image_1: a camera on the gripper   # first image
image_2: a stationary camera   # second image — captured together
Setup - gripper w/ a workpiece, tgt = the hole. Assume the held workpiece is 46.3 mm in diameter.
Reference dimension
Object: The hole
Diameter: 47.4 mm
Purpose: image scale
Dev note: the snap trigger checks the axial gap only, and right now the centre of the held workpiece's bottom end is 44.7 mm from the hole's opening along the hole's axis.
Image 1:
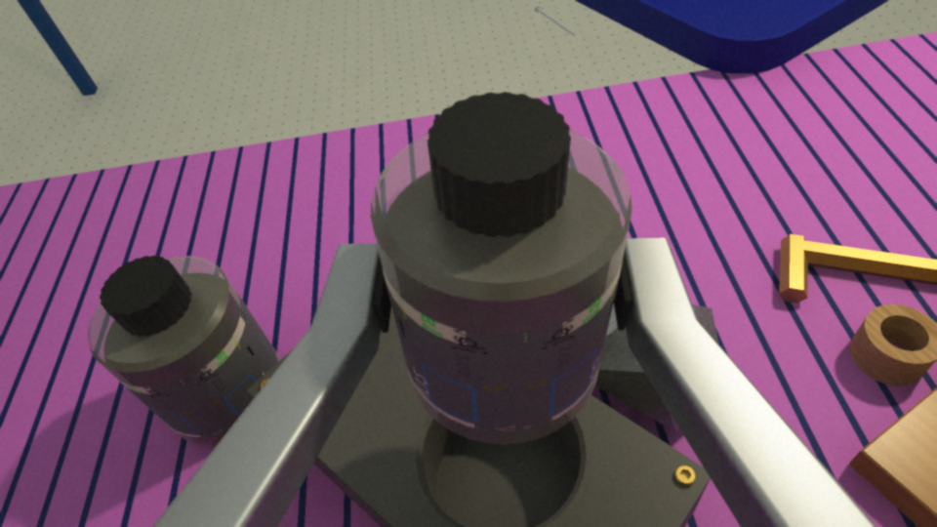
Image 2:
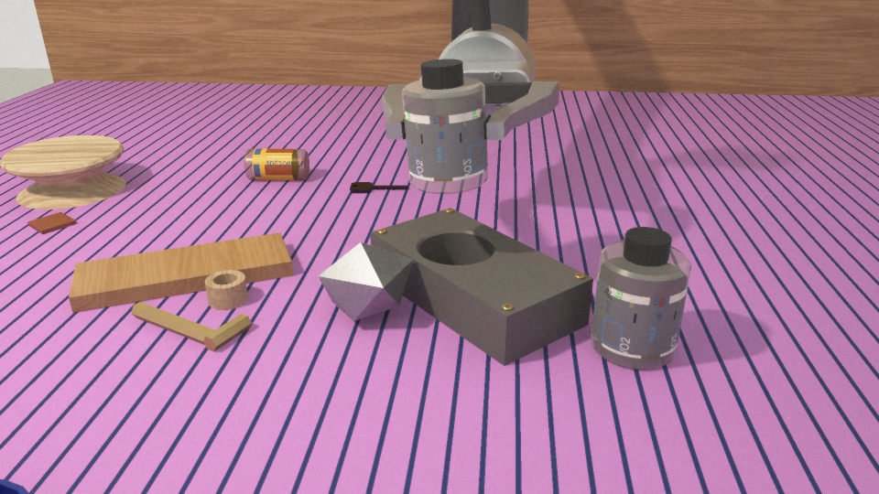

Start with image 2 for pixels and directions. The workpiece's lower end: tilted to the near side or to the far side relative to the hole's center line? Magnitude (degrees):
1° to the near side
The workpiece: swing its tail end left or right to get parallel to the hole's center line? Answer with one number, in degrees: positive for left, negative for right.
-4
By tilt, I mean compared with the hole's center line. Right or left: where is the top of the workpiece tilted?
left
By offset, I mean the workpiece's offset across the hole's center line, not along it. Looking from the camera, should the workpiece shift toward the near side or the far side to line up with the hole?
Far side
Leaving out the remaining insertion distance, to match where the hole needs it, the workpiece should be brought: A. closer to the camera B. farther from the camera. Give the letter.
B
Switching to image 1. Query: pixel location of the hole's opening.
(499,449)
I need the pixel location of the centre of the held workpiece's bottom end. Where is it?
(502,358)
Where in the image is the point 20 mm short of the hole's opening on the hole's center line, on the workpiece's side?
(494,419)
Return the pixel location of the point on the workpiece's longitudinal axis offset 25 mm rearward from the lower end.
(501,297)
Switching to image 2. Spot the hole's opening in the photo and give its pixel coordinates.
(456,246)
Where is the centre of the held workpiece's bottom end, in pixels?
(449,181)
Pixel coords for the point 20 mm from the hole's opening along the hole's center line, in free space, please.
(456,217)
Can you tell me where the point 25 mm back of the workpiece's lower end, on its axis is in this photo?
(446,140)
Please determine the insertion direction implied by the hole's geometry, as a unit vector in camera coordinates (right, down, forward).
[0.00, 0.90, 0.44]
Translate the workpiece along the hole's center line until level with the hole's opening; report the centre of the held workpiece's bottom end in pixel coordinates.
(448,248)
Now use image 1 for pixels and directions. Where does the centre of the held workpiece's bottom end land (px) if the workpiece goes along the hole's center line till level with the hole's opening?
(513,435)
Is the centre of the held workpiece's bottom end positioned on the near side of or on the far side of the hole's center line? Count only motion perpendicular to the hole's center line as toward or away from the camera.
far side
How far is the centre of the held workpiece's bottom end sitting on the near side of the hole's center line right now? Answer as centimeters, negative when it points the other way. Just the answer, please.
-0.37
